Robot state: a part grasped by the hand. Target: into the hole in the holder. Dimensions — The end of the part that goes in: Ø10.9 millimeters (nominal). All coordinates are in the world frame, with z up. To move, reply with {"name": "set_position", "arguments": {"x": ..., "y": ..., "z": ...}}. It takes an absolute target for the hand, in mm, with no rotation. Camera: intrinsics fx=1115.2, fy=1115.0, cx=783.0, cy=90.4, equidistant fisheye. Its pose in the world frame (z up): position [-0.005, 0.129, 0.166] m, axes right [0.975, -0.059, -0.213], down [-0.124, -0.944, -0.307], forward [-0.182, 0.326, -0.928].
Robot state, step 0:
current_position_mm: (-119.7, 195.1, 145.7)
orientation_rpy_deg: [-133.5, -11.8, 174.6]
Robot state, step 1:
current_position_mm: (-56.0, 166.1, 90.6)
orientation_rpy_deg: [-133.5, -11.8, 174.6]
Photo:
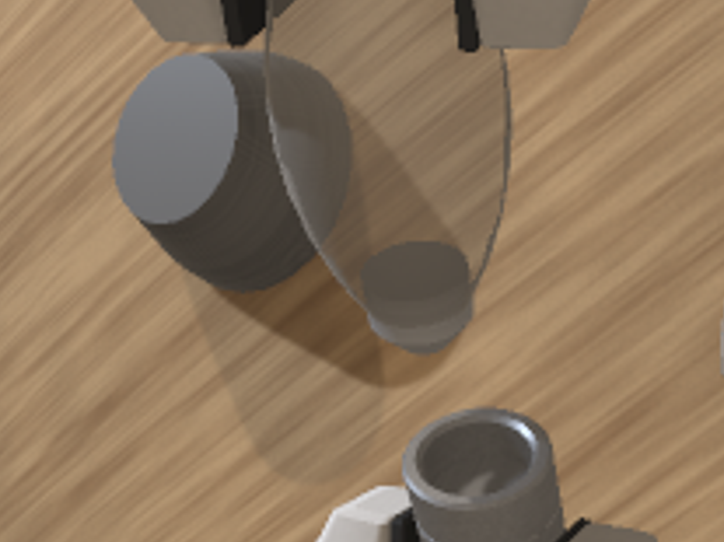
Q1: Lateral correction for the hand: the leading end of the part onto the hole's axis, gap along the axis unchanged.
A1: {"name": "set_position", "arguments": {"x": -49.6, "y": 160.8, "z": 94.7}}
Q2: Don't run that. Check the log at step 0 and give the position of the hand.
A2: (-119.7, 195.1, 145.7)
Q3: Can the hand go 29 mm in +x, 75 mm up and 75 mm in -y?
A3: {"name": "set_position", "arguments": {"x": -27.0, "y": 91.1, "z": 165.6}}
